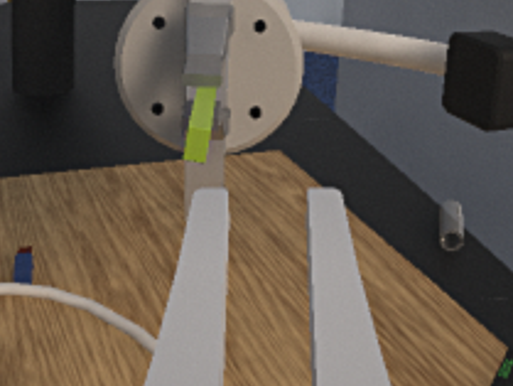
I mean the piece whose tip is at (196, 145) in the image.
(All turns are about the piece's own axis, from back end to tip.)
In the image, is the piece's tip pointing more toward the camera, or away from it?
Toward
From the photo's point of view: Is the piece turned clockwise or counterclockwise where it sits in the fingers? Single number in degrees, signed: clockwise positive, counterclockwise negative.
8
